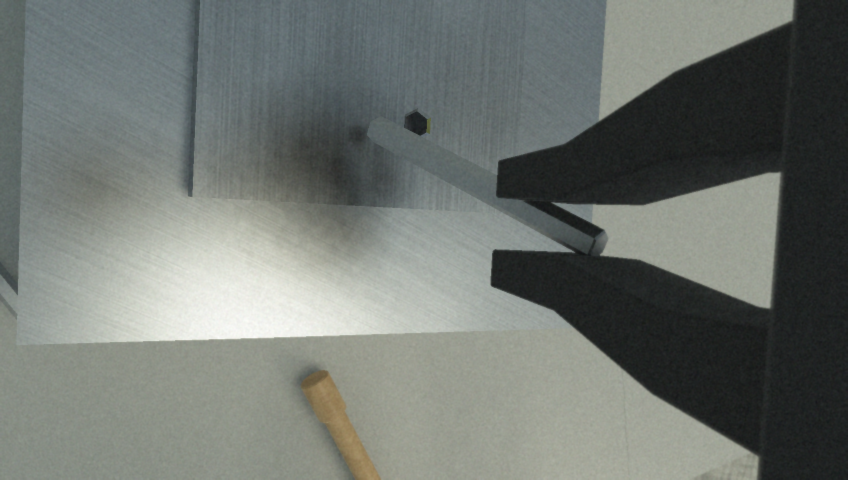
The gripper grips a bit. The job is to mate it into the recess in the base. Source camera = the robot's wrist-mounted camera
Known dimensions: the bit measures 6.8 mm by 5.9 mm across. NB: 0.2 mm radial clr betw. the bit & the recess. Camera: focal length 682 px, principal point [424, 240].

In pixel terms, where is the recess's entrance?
[417, 124]

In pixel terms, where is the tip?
[376, 128]

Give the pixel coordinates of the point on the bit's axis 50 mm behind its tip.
[534, 211]

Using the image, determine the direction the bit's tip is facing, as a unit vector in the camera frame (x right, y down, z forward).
[-0.69, -0.44, 0.57]

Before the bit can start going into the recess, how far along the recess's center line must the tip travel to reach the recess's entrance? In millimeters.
7.5 mm

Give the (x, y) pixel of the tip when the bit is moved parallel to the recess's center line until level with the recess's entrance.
[365, 130]

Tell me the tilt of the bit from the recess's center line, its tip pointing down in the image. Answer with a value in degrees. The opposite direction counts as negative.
-28

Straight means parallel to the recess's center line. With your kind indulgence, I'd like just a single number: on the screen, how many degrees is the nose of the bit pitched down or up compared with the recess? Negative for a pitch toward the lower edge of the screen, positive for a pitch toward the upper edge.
+28°

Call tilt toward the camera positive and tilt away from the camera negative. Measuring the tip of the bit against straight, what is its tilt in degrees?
+18°

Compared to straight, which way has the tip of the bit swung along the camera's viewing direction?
Toward the camera

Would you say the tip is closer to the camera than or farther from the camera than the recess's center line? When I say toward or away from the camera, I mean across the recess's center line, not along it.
closer

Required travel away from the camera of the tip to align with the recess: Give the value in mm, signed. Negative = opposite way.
14.8
